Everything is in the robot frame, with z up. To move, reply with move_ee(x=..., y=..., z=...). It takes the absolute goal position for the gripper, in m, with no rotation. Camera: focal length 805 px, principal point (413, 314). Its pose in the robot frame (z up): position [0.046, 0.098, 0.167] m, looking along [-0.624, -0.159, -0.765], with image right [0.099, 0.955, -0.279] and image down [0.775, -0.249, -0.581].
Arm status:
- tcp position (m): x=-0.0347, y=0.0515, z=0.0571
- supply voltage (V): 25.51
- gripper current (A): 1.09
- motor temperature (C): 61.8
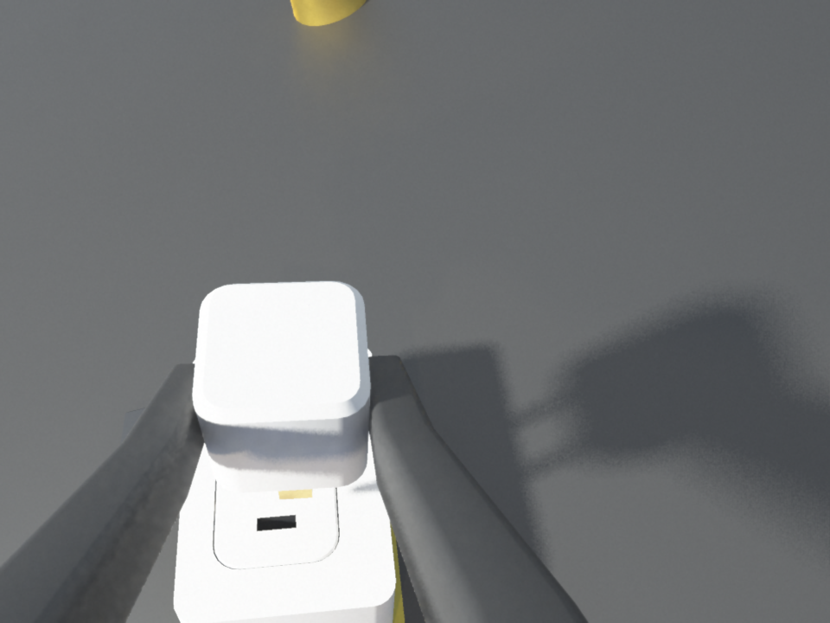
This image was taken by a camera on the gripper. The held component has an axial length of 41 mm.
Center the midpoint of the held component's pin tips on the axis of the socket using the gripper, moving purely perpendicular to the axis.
move_ee(x=-0.0323, y=0.0474, z=0.0585)
